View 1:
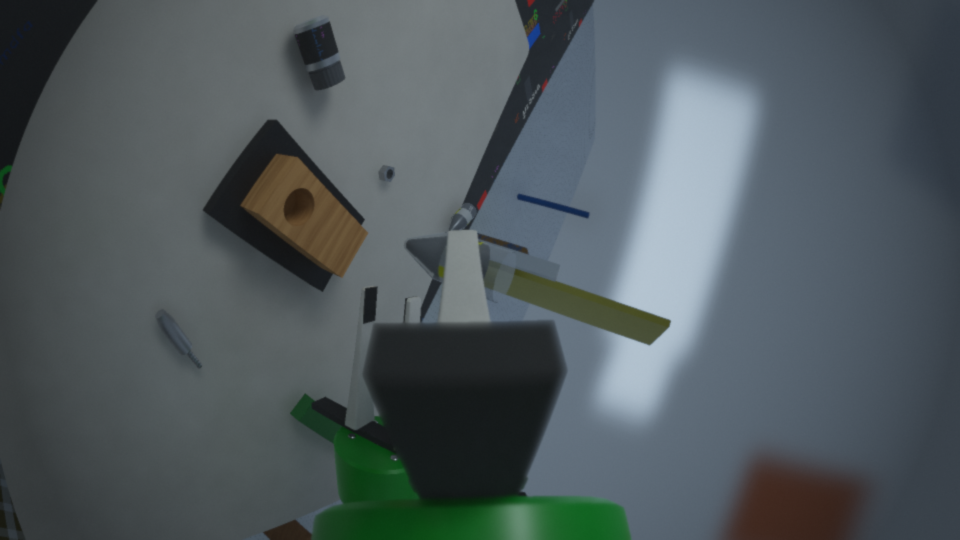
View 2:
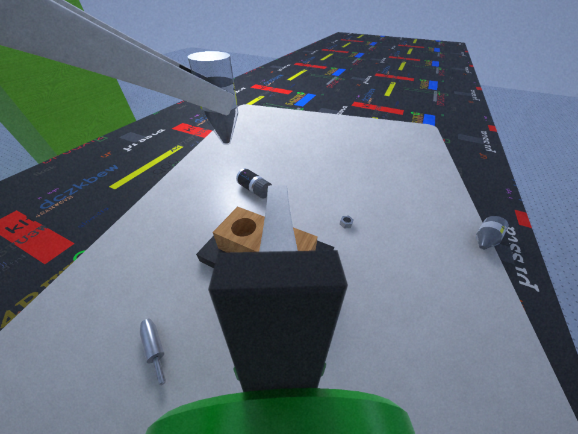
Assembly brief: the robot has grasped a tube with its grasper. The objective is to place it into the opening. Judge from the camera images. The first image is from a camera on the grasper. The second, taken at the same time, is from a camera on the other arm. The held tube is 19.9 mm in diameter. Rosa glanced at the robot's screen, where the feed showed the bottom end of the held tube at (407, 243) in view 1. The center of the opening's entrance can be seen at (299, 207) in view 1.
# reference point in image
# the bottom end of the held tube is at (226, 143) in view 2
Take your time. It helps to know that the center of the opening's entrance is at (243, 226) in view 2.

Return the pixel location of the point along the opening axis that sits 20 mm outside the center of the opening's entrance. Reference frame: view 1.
(320, 214)

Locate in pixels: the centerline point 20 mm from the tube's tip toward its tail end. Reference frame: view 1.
(446, 257)

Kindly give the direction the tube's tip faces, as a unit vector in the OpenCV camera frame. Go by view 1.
[-0.88, -0.31, 0.37]

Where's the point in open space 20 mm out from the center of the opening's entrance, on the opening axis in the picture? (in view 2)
(240, 210)

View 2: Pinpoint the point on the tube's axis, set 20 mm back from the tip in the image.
(220, 110)

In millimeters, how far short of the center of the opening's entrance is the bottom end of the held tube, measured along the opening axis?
79.6 mm

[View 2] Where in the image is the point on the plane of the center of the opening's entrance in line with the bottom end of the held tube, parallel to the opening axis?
(243, 226)

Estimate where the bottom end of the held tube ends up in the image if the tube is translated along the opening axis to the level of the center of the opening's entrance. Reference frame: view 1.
(299, 206)

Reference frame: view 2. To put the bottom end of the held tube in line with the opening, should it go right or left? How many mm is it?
0.2 mm right

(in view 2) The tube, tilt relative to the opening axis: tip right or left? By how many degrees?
0.0°

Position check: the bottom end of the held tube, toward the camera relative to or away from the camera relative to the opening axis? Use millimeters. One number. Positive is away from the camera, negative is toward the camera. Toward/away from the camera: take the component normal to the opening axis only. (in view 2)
+0.4

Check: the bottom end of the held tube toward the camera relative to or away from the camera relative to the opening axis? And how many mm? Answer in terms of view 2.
0.4 mm away
